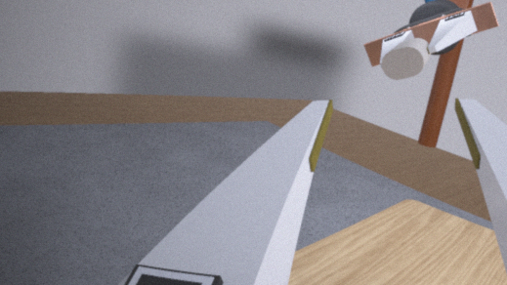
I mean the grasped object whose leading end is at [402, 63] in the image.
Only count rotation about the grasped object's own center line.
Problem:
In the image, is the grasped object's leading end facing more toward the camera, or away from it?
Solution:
Toward

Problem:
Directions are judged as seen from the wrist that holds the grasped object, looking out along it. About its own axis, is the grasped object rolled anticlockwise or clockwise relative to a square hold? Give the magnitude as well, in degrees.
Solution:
Anticlockwise, 4°

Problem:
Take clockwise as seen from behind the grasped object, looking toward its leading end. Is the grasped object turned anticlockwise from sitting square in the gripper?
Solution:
Yes
